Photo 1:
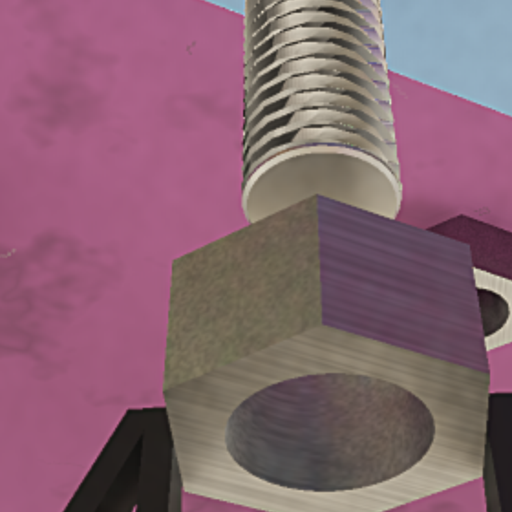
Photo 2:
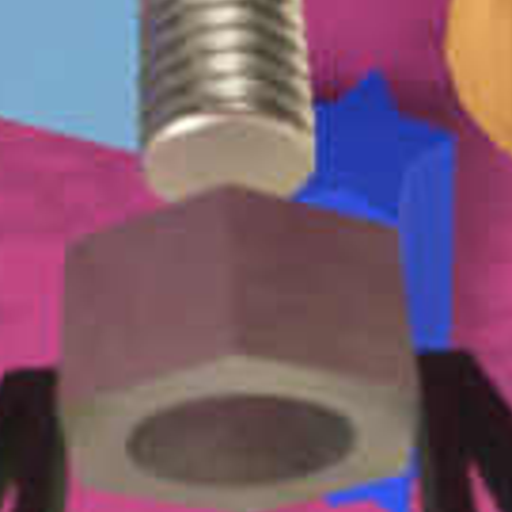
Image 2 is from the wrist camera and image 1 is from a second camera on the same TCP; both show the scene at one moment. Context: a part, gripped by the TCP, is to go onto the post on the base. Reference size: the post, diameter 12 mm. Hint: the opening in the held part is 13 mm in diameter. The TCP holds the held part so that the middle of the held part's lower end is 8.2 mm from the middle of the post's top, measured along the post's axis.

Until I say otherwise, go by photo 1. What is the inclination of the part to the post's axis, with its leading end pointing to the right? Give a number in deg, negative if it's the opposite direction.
0.0
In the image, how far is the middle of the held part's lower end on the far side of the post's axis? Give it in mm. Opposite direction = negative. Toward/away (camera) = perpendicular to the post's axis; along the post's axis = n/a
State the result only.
0.8
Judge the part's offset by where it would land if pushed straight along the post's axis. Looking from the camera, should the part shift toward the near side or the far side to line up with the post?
Near side
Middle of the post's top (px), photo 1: (321, 205)
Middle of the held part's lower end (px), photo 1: (324, 302)
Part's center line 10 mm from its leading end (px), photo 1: (329, 432)
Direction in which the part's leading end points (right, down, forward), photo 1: [-0.03, -0.65, 0.76]
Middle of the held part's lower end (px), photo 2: (234, 277)
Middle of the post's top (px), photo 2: (227, 169)
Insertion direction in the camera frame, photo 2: [-0.03, -0.75, 0.66]
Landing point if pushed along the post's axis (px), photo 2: (229, 162)
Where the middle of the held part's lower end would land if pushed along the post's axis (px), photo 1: (320, 212)
